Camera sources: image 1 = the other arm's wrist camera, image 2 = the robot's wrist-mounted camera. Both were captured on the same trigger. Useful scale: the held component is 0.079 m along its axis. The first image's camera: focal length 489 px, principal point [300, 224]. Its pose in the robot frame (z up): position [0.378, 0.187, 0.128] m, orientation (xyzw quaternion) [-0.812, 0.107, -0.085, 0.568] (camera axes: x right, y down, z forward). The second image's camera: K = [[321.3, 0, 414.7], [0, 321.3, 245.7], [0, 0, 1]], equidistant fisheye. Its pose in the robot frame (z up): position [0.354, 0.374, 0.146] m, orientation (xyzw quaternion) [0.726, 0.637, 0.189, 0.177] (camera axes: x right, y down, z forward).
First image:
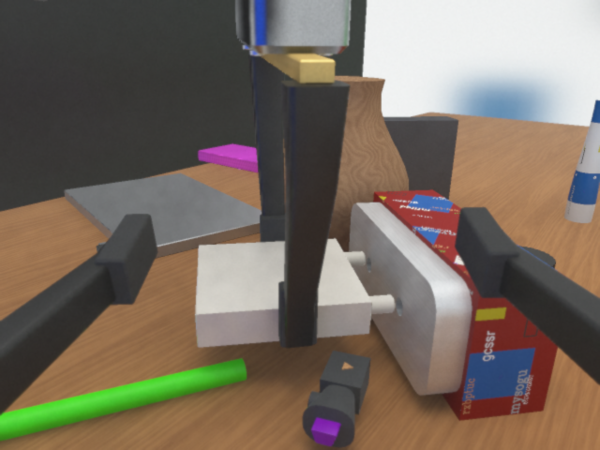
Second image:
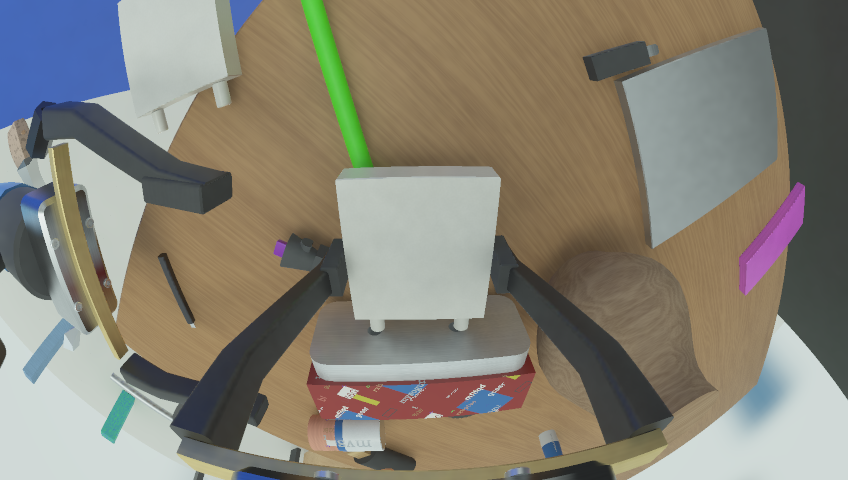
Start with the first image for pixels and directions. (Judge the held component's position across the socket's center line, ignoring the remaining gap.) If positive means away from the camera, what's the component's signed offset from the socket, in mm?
+1.0 mm
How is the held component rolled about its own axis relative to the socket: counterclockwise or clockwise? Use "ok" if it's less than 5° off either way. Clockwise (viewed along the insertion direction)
ok
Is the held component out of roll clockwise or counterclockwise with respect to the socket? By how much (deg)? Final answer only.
3° clockwise
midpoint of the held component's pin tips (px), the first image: [376, 279]
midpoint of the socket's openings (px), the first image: [382, 283]
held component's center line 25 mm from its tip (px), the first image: [322, 282]
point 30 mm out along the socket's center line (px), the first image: [317, 288]
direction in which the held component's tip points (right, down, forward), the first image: [0.99, -0.04, 0.16]
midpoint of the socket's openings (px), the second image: [415, 328]
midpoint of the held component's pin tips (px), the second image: [419, 327]
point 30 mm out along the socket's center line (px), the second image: [414, 281]
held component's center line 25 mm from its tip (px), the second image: [419, 287]
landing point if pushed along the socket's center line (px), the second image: [419, 330]
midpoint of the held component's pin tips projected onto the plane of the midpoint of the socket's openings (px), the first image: [381, 278]
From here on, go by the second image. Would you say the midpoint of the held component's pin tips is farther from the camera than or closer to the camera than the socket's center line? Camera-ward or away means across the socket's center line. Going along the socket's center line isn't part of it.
closer
